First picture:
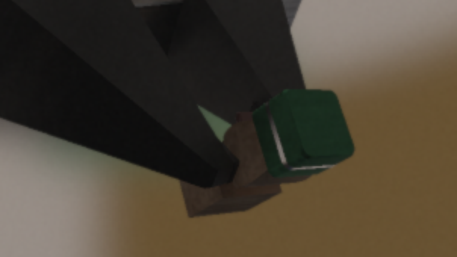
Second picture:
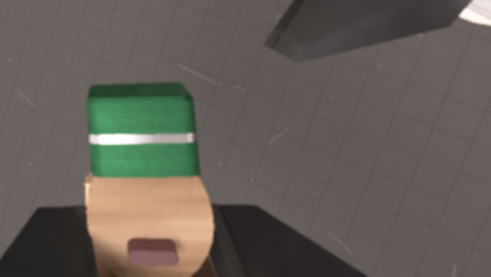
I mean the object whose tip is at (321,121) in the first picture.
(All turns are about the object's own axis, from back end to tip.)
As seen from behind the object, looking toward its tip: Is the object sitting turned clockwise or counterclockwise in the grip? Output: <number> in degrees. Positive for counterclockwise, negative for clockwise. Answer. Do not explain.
9
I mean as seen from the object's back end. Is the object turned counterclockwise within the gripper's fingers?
Yes
